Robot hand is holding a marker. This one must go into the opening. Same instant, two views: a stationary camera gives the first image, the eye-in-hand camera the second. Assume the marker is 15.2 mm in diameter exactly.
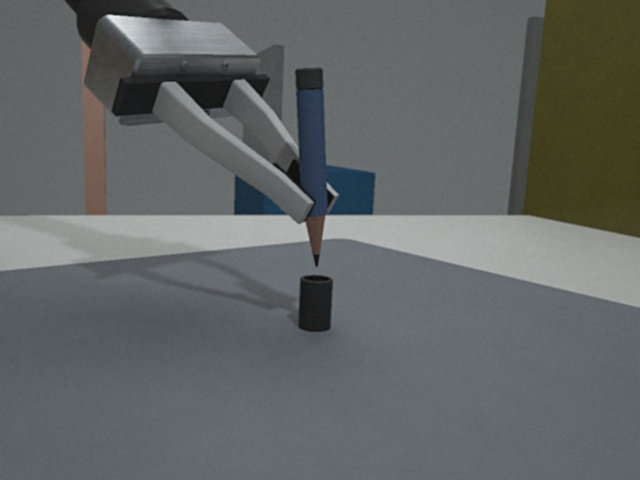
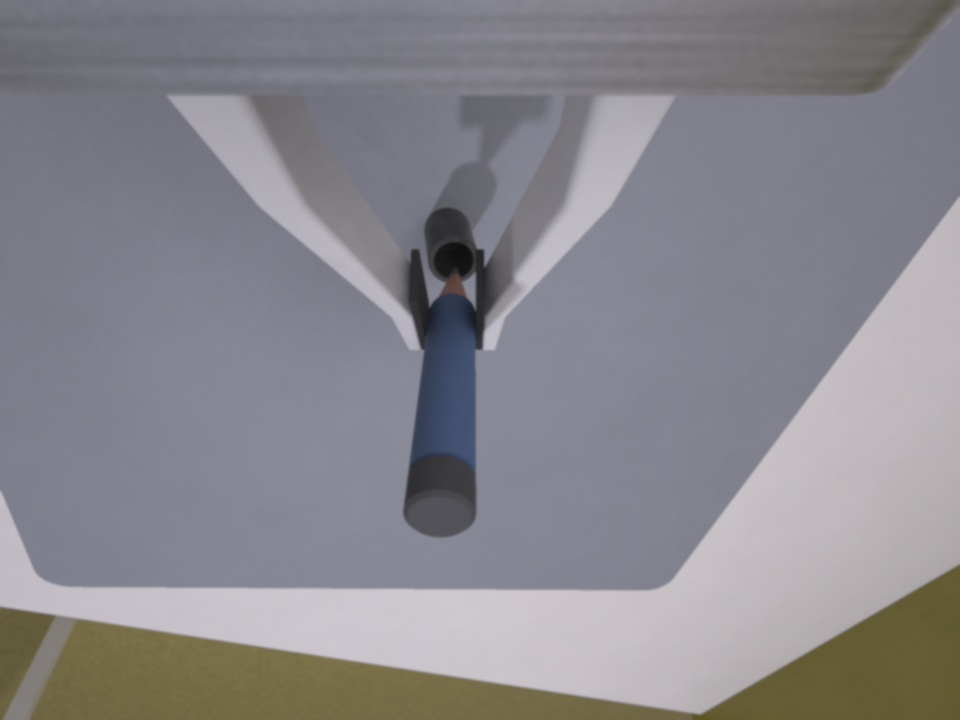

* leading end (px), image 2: (455, 269)
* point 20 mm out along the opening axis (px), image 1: (318, 245)
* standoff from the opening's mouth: 7.4 mm
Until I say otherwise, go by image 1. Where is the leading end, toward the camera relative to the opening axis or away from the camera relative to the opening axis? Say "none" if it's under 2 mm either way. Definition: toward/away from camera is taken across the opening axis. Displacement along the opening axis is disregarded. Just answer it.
none
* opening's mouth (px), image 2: (453, 260)
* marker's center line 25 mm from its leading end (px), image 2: (453, 302)
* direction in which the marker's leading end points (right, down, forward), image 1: [0.04, 0.96, 0.26]
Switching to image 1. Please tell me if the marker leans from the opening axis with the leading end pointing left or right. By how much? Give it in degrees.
right, 5°
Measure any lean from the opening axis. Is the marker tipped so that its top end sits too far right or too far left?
left
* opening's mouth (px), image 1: (316, 278)
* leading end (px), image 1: (316, 266)
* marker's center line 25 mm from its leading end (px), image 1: (315, 225)
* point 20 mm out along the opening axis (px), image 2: (459, 285)
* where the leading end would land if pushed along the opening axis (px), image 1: (316, 278)
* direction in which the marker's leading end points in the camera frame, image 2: [0.00, -0.59, 0.80]
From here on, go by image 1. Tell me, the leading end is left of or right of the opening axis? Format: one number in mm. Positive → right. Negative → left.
-0.2
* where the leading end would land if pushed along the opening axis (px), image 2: (453, 260)
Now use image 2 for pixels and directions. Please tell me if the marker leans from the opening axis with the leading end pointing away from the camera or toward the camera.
away
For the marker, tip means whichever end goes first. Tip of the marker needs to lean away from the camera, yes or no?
No
